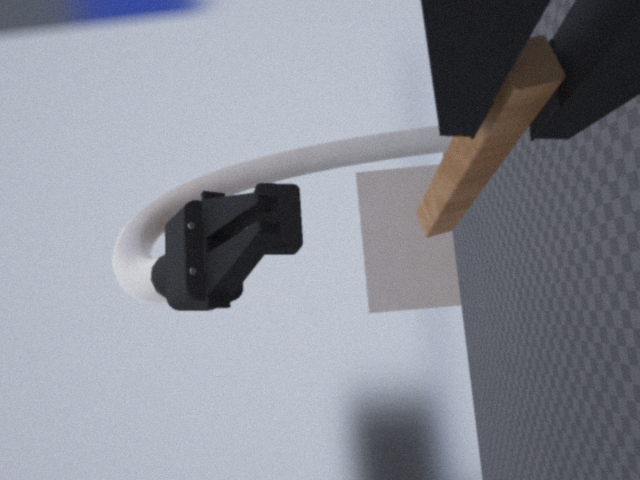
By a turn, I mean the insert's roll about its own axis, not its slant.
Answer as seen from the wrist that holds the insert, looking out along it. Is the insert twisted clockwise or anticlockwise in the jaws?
Anticlockwise

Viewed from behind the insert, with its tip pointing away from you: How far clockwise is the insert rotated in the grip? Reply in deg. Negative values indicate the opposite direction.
-18
